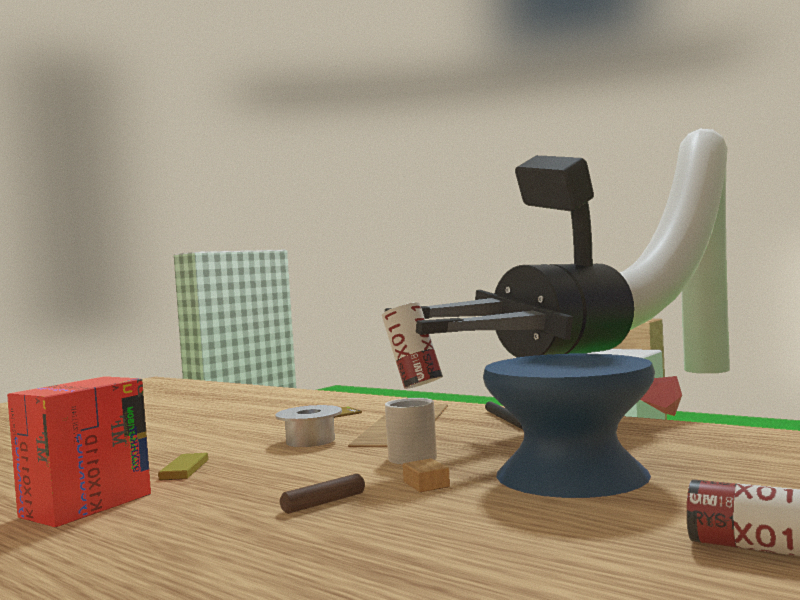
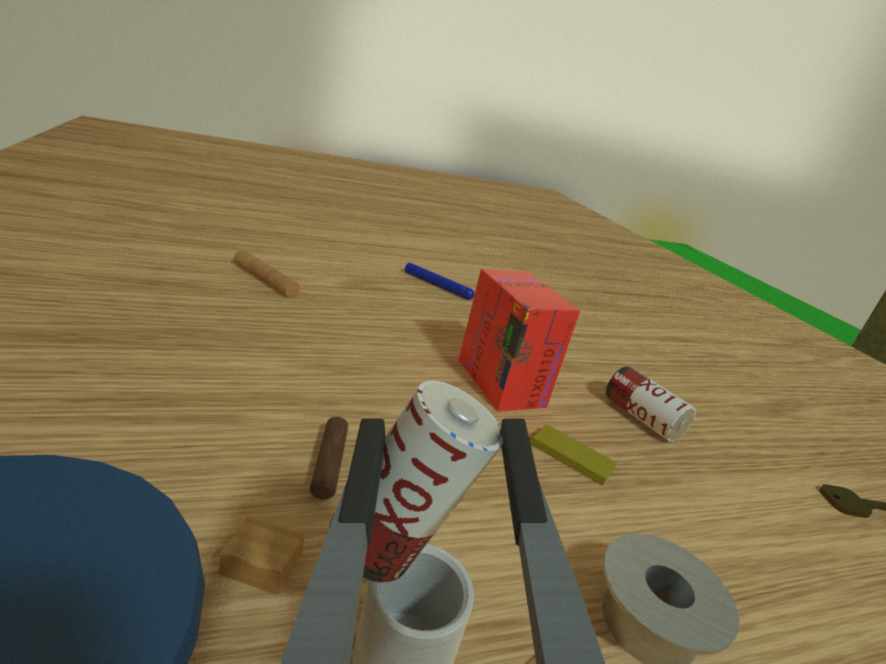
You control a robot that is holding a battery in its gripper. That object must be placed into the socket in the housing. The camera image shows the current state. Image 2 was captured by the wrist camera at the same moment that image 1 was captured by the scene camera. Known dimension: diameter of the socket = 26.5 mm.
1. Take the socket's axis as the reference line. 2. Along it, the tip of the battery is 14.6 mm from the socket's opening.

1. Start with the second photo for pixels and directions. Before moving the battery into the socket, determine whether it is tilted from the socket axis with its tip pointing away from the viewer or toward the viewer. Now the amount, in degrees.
toward, 6 degrees
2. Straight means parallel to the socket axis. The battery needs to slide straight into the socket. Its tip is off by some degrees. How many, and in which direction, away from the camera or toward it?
6 degrees, toward the camera.
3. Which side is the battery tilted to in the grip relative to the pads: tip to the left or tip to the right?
left
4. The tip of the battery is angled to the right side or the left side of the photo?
It is angled to the left side.
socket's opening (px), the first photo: (409, 402)
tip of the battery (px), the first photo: (423, 383)
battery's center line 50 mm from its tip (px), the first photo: (400, 309)
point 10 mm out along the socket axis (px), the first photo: (408, 387)
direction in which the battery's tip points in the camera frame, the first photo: [0.29, 0.93, -0.21]
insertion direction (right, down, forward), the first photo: [0.06, 1.00, 0.04]
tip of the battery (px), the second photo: (369, 542)
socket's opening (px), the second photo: (421, 585)
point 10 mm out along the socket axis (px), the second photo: (427, 562)
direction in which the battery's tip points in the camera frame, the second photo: [-0.52, 0.79, 0.32]
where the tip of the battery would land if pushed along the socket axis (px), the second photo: (362, 577)
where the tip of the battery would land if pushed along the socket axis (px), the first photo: (425, 405)
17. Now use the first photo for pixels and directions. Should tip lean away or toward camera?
away
